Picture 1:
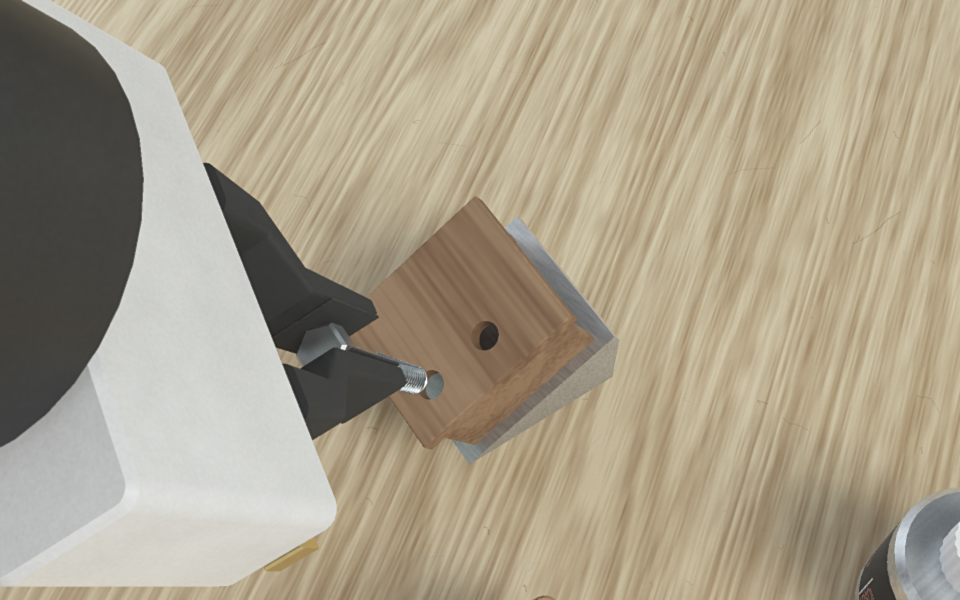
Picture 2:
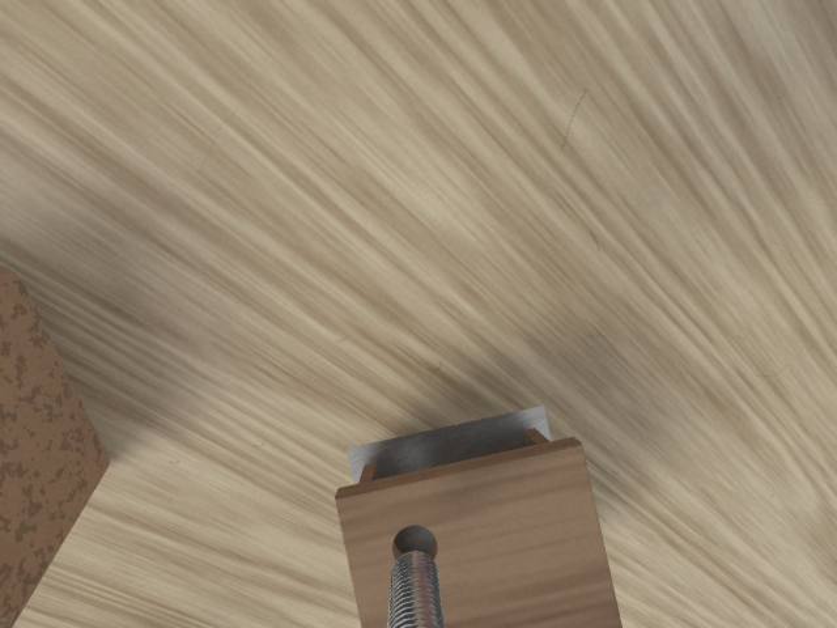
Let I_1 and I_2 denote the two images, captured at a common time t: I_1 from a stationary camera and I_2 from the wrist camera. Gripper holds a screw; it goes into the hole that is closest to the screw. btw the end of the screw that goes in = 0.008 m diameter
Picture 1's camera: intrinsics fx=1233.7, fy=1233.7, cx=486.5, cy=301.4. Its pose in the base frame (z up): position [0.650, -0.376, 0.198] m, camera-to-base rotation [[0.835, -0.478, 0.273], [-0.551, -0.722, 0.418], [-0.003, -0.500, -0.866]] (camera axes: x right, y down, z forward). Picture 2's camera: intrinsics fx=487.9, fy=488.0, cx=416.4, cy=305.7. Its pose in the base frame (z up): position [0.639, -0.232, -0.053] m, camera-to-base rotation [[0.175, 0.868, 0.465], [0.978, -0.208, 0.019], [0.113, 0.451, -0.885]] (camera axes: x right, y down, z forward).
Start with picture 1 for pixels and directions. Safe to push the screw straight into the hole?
Yes. It's lined up and straight, so push it straight in.

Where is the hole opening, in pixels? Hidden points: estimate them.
(430, 384)

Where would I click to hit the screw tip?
(415, 380)

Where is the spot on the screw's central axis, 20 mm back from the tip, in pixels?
(379, 369)

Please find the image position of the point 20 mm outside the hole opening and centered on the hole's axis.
(396, 374)

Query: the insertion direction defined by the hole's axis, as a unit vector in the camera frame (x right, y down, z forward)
[0.41, 0.20, 0.89]

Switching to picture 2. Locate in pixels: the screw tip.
(414, 573)

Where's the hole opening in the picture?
(414, 548)

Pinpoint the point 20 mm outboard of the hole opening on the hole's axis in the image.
(416, 612)

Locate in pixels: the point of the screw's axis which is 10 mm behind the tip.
(415, 609)

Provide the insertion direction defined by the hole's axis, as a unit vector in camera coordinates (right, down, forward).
[-0.01, 0.03, 1.00]

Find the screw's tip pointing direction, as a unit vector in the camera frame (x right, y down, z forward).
[-0.01, 0.03, 1.00]

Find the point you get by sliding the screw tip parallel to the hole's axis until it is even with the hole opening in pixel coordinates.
(414, 547)

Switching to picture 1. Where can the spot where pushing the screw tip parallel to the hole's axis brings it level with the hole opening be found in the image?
(430, 385)
